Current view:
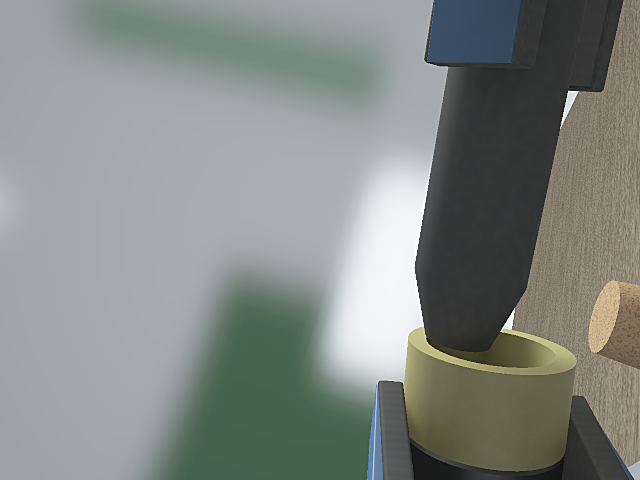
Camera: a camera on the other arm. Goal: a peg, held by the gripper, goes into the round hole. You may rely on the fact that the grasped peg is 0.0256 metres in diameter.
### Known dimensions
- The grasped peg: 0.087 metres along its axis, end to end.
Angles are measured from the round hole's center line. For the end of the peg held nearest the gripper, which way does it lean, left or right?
right
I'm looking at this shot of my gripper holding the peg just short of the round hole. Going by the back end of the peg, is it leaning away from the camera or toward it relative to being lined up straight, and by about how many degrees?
Toward the camera, 3°
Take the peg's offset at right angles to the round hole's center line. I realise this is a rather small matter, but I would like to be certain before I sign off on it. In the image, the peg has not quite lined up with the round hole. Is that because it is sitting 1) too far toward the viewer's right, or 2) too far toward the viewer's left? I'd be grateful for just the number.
2
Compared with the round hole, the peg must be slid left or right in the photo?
Right
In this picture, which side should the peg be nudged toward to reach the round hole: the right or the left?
It should be nudged toward the right.
